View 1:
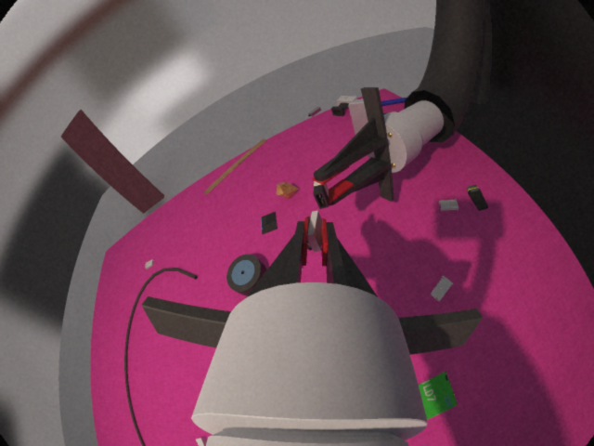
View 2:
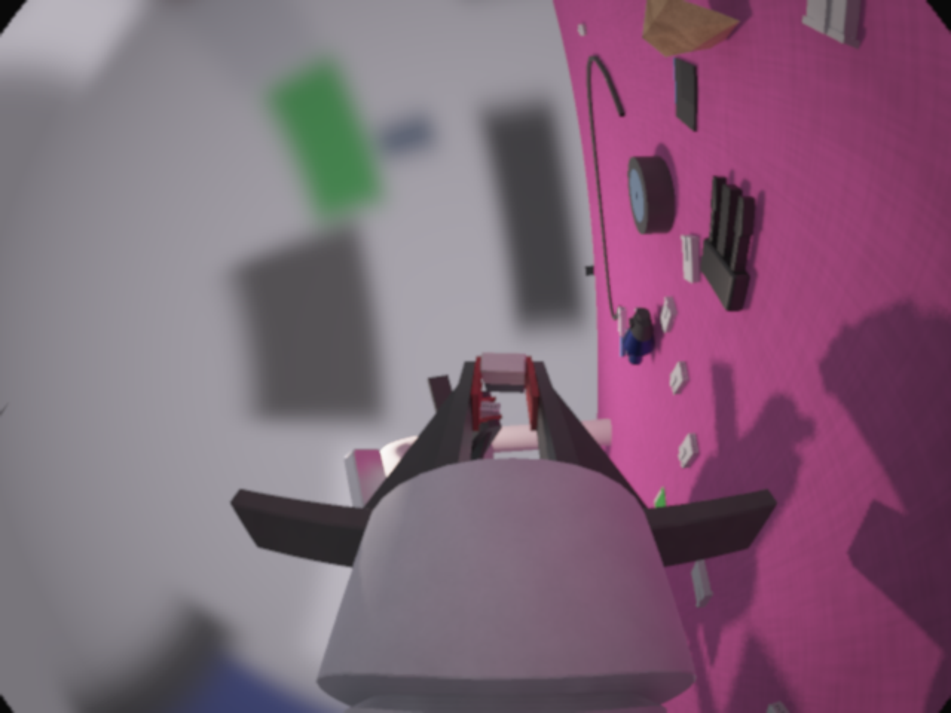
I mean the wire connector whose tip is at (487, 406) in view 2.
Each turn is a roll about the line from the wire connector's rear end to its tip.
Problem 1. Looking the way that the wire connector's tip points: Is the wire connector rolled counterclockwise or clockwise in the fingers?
counterclockwise
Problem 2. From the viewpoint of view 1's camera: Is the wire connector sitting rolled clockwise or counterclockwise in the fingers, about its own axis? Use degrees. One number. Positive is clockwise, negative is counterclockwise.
-21.4
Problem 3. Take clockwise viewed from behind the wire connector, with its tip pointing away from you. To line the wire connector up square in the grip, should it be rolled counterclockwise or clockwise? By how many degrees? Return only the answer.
21.4° clockwise
